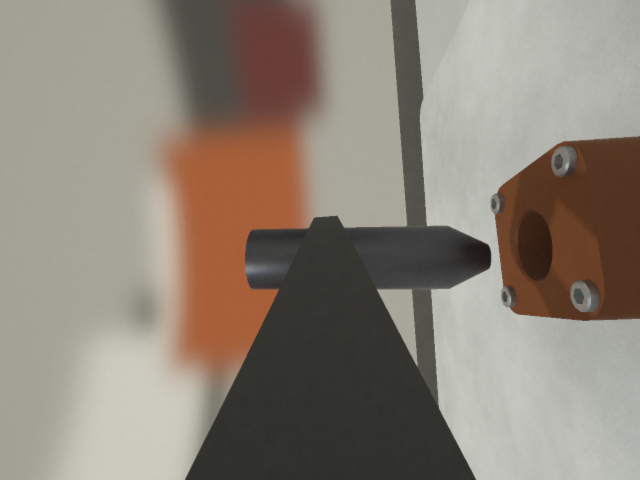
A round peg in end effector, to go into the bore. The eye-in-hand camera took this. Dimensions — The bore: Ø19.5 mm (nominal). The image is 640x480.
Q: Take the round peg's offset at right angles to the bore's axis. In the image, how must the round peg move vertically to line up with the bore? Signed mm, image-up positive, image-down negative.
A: +2.4 mm

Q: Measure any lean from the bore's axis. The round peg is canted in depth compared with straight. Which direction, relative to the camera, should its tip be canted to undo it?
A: Away from the camera

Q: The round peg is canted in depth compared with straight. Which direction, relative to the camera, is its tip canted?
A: Toward the camera

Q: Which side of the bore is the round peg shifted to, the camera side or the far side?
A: The far side, 6.9 mm.

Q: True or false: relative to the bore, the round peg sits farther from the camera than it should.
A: True

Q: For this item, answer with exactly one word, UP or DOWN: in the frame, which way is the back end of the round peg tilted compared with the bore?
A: UP

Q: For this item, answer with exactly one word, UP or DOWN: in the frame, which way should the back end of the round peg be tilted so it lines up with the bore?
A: DOWN

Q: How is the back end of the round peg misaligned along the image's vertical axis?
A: Tilted up
